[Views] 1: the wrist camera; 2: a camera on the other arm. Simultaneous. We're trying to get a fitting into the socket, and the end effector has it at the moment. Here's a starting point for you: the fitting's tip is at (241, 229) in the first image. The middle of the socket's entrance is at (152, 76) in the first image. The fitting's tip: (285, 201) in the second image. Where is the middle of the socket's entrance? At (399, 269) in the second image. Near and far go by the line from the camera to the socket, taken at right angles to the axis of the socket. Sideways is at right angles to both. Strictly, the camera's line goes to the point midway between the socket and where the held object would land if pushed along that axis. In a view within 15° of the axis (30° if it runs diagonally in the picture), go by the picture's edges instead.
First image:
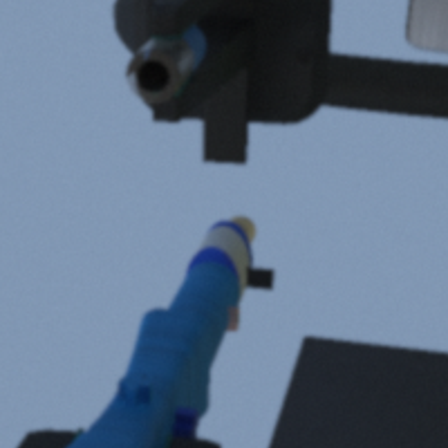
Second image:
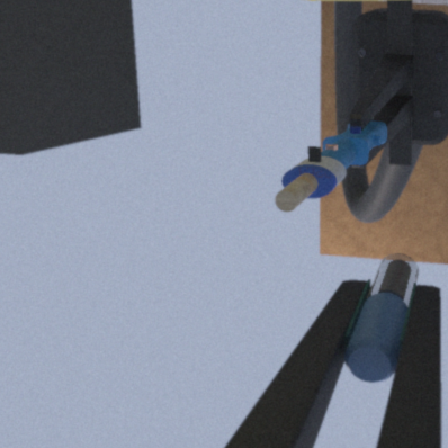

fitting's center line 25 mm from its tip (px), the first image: (212, 288)
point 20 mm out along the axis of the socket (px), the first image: (126, 104)
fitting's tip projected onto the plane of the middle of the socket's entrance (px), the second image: (285, 202)
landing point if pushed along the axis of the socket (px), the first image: (241, 228)
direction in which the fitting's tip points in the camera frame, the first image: [0.18, -0.27, 0.95]
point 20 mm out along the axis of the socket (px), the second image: (411, 230)
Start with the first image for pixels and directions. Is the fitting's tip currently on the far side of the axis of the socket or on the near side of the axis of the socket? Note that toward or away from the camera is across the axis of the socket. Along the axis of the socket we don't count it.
far side
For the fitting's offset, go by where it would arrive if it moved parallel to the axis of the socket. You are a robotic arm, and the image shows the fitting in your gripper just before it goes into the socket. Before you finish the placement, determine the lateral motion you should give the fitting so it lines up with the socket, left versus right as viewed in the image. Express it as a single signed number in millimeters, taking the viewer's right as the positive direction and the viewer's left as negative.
-26.3 mm
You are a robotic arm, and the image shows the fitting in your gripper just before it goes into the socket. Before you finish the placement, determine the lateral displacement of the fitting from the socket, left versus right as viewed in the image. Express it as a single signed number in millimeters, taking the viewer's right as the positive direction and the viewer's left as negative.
+26.3 mm
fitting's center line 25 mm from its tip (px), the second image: (321, 171)
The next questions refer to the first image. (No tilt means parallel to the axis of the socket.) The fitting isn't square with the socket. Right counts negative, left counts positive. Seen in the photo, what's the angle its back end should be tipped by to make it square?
-4°
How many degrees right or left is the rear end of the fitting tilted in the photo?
4° left.
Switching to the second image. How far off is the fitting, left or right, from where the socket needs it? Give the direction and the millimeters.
31.7 mm left
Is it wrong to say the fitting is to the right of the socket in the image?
Yes
